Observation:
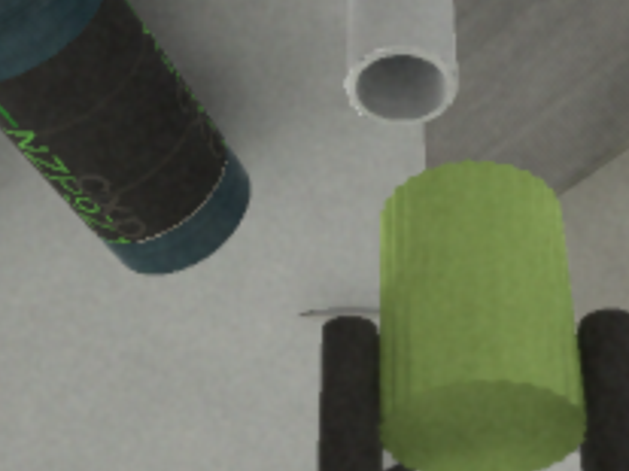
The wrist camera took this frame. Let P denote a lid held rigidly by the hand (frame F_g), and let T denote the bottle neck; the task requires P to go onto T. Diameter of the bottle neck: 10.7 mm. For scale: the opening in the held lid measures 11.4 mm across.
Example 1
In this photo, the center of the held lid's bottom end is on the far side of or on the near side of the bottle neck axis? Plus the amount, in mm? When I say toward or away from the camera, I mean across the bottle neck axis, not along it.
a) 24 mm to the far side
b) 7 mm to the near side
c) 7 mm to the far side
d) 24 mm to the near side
c
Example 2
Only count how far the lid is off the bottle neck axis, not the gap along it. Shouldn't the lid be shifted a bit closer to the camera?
Yes
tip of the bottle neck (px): (401, 88)
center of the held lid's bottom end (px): (470, 220)
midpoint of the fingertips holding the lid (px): (477, 345)
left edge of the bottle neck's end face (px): (345, 90)
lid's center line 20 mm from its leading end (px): (481, 407)
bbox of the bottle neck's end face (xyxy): [345, 47, 457, 127]
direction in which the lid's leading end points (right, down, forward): [-0.01, -0.77, 0.64]
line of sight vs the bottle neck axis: 45°
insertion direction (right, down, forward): [-0.01, -0.77, 0.64]
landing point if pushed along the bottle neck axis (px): (466, 137)
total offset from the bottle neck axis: 9 mm
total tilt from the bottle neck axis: 0°
